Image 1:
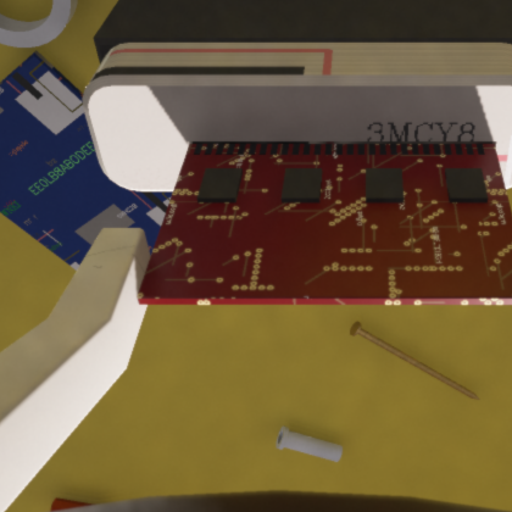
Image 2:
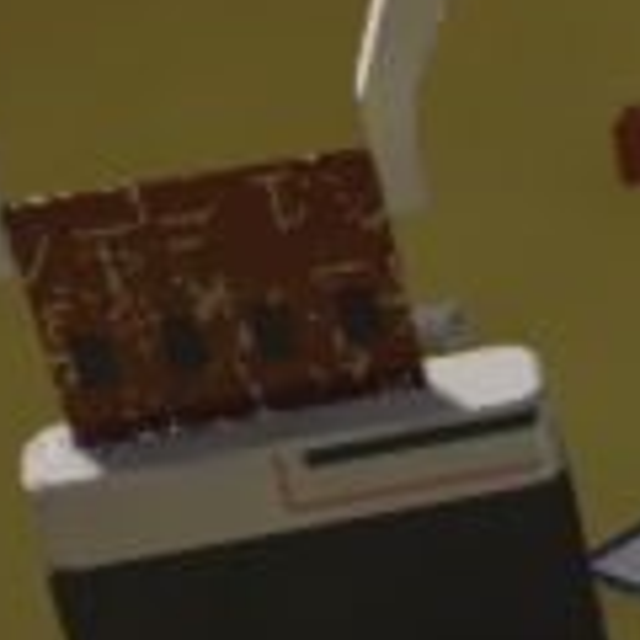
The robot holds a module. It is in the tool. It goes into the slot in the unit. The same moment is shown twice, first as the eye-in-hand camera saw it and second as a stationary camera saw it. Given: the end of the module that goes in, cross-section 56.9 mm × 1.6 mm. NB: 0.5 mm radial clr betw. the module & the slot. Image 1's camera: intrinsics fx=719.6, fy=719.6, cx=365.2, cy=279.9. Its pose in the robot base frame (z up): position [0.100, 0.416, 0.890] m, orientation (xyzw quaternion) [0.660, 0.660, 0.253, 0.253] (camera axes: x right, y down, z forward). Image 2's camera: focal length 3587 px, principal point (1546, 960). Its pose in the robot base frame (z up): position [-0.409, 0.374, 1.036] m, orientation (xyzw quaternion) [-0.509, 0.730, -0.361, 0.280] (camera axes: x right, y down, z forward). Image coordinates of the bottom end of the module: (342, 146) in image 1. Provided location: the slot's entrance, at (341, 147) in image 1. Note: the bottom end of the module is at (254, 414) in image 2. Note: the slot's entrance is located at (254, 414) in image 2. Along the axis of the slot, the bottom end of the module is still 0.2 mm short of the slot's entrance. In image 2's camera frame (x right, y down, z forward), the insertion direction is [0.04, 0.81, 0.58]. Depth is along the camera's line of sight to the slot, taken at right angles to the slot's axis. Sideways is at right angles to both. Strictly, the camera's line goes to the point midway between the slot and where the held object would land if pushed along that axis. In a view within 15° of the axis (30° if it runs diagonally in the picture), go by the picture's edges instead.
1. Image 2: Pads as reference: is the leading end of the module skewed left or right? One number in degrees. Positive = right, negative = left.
0
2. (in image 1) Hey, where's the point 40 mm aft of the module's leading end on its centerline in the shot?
(335, 292)
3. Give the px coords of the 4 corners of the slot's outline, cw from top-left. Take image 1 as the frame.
(186, 141), (496, 141), (495, 152), (189, 152)
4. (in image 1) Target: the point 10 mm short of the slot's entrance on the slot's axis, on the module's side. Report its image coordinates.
(340, 177)
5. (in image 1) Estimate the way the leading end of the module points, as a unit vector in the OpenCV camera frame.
[0.00, -0.67, 0.74]
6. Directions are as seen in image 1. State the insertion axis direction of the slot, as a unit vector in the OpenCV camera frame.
[0.00, -0.67, 0.74]
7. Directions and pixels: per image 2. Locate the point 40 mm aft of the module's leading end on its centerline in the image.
(190, 187)
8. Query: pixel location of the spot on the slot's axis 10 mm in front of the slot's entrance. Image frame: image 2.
(239, 359)
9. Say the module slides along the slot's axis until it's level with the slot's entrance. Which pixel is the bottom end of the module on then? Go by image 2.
(254, 415)
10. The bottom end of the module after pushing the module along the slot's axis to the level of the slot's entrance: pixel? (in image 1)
(342, 146)
